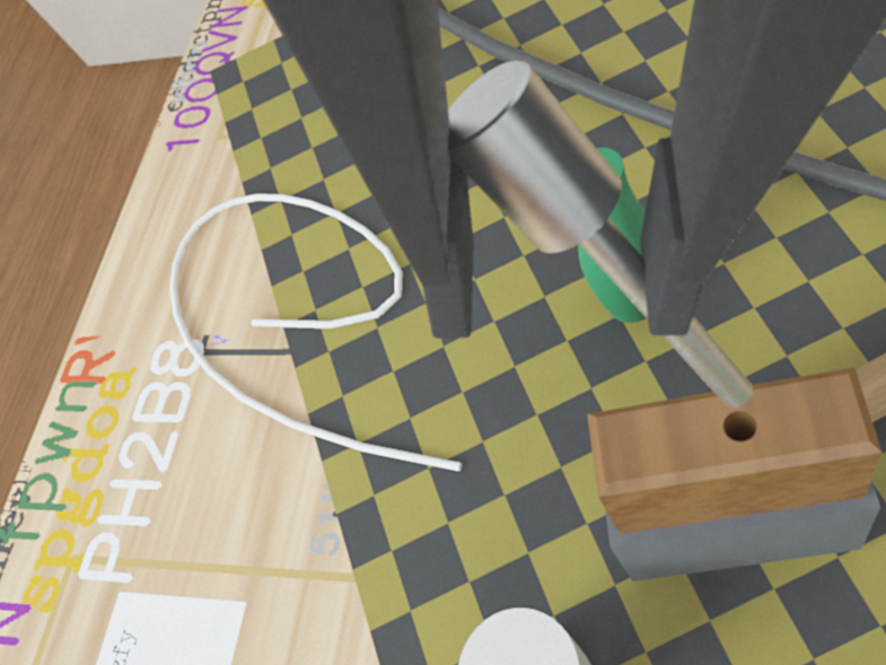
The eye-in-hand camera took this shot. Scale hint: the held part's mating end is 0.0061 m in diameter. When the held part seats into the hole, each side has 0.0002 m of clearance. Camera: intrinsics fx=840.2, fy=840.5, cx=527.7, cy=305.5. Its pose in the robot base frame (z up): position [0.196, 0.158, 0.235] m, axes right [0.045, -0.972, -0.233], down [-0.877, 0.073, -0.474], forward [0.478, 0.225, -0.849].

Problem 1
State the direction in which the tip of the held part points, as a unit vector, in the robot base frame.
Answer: [-0.24, -0.43, -0.87]
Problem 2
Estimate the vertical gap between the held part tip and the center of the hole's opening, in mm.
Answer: 14 mm
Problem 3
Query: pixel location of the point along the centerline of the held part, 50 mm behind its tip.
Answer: (583, 219)
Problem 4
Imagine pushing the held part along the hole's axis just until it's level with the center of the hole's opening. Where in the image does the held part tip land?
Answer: (739, 420)
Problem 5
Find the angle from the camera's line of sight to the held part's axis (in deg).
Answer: 44 deg
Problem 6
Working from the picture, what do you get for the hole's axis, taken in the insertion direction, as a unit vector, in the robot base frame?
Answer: [0.00, 0.00, -1.00]
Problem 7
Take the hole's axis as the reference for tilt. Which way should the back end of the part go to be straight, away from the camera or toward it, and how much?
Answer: Toward the camera, 15 degrees.
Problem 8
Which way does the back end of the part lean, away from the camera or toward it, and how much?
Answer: Away from the camera, 15 degrees.
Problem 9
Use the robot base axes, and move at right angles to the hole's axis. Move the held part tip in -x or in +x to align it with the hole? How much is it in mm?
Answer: -x, 1 mm
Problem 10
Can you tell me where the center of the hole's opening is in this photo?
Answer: (739, 426)
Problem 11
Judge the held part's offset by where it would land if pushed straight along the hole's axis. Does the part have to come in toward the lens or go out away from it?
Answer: in
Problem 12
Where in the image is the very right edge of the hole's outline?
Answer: (756, 426)
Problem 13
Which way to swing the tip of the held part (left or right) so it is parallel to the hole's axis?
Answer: Left
